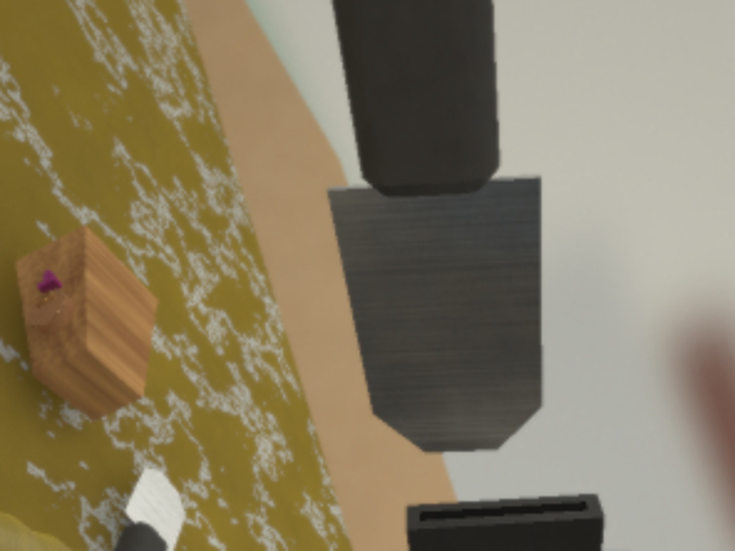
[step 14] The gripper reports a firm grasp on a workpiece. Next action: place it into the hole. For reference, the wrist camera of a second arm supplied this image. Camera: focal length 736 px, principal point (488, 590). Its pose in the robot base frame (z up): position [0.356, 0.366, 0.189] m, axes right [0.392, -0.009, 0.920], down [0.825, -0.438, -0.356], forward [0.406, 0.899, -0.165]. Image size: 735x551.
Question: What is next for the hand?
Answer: Swing the workpiece's rear end 7° away from the camera, pivoting on its tip. Twist it 5° counterclockwise, as seen from its rear end. Shift the workpiece 7 mm right and 5 mm toward the camera. Then slide it straight in.
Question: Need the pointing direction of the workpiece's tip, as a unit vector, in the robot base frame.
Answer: [0.88, 0.36, -0.31]
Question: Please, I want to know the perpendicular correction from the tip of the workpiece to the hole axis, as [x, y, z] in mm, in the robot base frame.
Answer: [3.5, -4.7, 5.7]
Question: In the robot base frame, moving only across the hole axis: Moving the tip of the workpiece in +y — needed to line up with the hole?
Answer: No
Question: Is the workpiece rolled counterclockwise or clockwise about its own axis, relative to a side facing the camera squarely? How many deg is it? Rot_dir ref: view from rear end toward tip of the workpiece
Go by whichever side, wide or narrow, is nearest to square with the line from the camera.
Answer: 6° clockwise
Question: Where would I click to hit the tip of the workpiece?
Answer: (461, 450)
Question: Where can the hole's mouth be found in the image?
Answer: (504, 511)
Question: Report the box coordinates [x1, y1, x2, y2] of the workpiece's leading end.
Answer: [425, 448, 497, 453]
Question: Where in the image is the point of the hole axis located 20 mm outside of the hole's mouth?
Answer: (502, 397)
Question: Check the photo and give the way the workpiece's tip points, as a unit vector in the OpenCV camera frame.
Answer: [0.06, 0.67, 0.74]
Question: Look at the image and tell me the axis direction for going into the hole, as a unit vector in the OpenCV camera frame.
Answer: [0.03, 0.76, 0.65]
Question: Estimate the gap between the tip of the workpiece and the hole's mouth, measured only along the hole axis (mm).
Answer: 9
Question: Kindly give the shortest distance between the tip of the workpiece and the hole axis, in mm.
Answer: 8
